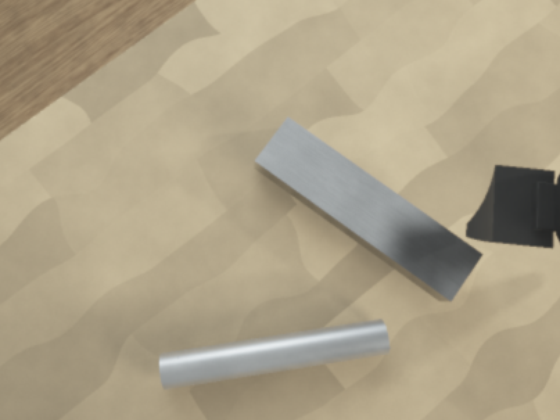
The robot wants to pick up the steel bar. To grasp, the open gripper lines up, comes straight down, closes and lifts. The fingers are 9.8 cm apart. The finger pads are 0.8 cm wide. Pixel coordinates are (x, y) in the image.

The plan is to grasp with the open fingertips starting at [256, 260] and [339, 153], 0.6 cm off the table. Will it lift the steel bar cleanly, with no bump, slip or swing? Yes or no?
No
